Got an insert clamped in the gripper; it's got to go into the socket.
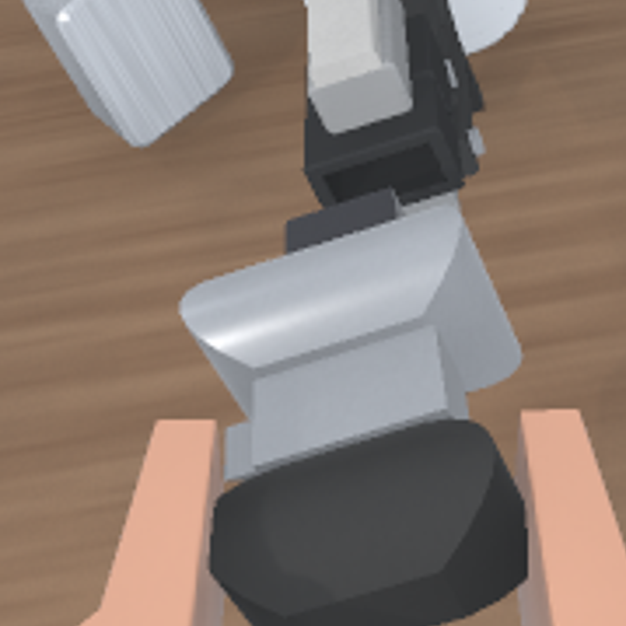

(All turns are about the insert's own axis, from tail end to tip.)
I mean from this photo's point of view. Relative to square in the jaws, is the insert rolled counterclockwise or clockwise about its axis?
Counterclockwise

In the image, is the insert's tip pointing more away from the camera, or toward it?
Away

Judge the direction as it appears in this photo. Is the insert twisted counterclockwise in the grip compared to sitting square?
Yes

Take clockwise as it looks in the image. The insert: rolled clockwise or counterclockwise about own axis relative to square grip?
Counterclockwise
